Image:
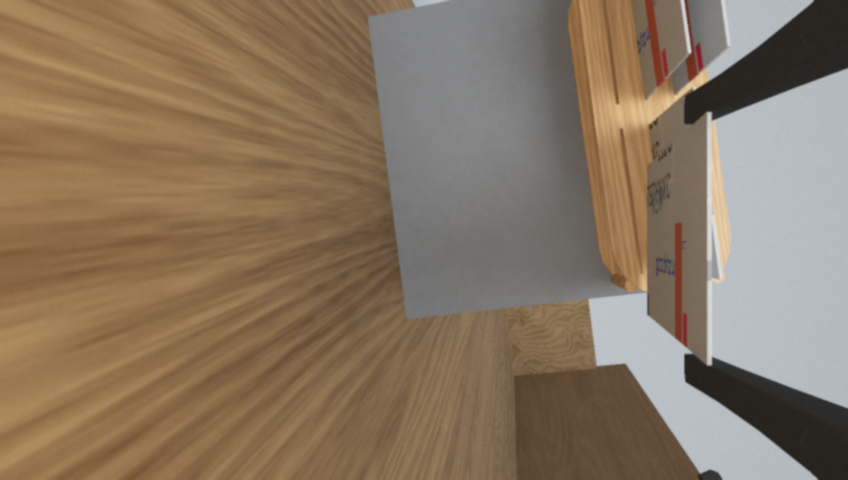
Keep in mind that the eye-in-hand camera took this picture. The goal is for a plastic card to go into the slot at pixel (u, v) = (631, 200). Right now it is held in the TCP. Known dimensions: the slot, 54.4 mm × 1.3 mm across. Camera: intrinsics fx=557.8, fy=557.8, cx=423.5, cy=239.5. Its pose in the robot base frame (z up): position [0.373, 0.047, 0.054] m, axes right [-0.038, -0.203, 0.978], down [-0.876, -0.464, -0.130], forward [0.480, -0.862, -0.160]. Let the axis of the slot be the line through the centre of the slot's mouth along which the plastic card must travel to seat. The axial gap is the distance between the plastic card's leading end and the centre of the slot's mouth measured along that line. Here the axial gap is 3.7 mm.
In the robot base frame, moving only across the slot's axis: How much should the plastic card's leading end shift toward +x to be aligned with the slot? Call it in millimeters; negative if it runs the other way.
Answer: +13
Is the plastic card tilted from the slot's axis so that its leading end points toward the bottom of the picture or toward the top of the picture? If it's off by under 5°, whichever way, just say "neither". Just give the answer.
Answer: neither
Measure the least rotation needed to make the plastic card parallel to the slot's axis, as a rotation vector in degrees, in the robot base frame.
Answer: [4, 2, 1]
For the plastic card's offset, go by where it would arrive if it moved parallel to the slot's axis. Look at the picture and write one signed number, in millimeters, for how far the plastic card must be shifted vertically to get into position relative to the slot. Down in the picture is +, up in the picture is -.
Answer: -15 mm
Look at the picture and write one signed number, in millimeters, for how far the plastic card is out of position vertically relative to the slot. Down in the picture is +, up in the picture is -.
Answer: +15 mm
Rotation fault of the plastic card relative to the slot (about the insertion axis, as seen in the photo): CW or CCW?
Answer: CW
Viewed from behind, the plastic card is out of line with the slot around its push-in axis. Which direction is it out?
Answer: Clockwise
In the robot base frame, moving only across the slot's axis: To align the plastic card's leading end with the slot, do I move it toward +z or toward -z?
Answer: -z
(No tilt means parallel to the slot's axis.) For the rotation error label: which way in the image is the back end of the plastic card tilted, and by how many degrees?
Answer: Left, 5°
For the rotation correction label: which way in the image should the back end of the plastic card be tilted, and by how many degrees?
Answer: Right, 5°
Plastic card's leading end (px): (648,240)
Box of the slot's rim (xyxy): [619, 130, 642, 271]
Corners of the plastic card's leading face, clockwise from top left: (646,169), (649,169), (649,310), (647,310)
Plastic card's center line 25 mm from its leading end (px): (660,239)
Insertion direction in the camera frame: [0.16, 0.00, 0.99]
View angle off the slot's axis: 12°
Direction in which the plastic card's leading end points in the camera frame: [0.24, 0.00, 0.97]
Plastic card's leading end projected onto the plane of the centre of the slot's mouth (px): (645,240)
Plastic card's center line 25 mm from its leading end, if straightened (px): (666,240)
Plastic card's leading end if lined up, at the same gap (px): (633,200)
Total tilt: 5°
